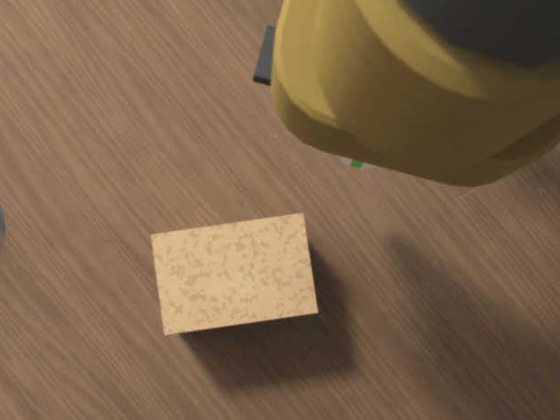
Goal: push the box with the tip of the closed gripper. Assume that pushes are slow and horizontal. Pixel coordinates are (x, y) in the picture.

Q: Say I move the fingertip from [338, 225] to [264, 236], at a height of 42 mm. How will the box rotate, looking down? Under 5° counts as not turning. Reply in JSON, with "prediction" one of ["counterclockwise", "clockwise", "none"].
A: {"prediction": "counterclockwise"}
